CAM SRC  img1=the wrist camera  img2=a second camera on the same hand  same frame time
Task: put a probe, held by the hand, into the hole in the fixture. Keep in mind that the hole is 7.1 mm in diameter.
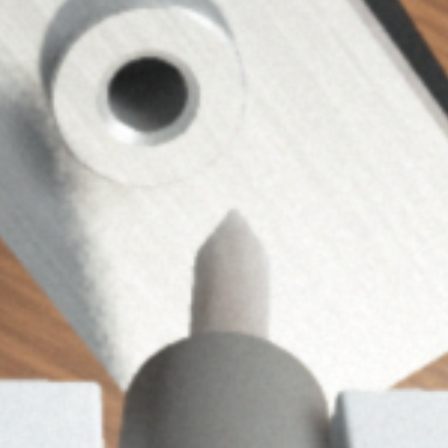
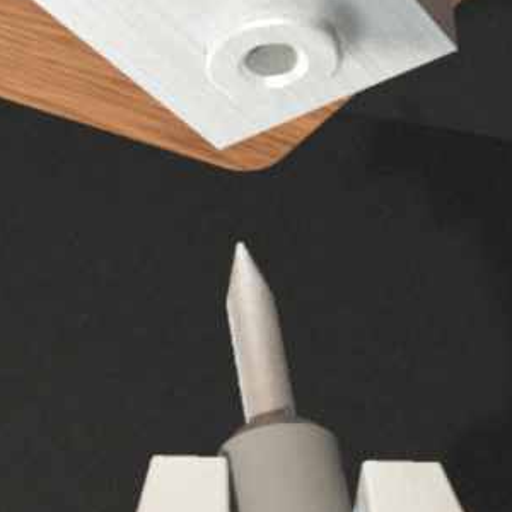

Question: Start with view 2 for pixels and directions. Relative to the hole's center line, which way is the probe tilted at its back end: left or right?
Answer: right

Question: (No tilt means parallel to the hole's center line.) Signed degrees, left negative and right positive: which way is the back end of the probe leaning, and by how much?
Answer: +7°

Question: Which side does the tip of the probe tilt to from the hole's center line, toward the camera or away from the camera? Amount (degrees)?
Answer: away, 5 deg

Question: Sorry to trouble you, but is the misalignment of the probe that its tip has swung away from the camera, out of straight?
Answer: Yes
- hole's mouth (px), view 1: (148, 98)
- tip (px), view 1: (234, 212)
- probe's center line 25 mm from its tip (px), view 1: (226, 393)
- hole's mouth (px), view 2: (272, 65)
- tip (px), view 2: (240, 244)
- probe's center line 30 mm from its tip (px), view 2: (279, 468)
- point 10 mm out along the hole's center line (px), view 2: (274, 128)
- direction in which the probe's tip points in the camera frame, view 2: [-0.05, -0.84, 0.54]
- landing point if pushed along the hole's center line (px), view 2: (236, 67)
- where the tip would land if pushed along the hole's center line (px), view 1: (201, 95)
